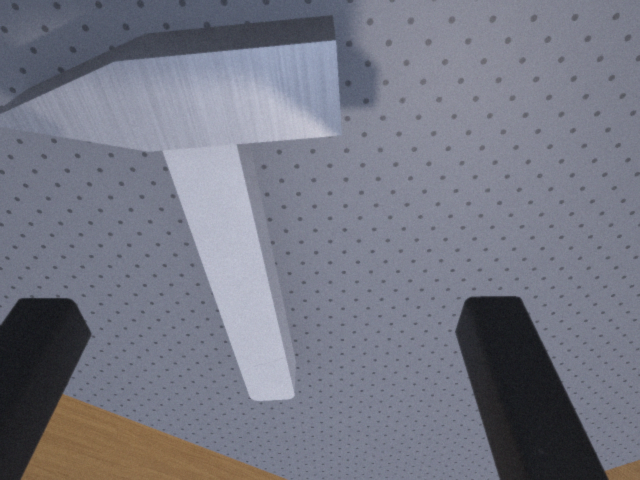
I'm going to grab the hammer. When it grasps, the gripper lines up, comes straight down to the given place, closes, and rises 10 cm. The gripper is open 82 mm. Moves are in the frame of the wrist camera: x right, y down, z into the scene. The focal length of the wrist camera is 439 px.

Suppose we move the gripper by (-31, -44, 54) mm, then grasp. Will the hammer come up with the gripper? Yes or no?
Yes

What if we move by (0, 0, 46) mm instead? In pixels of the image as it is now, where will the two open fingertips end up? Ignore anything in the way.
(161, 292) and (413, 291)

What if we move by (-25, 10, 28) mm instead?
(47, 333) and (337, 332)

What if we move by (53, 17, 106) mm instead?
(323, 314) and (500, 313)
